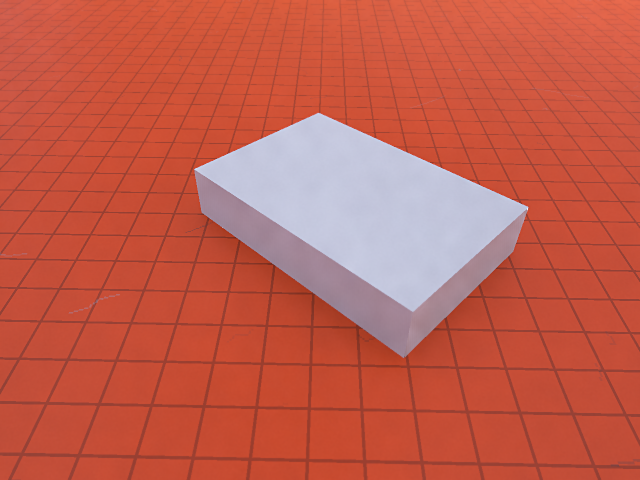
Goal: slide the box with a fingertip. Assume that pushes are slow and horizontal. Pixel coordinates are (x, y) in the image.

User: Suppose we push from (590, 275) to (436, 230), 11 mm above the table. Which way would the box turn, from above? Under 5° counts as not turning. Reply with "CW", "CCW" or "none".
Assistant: none
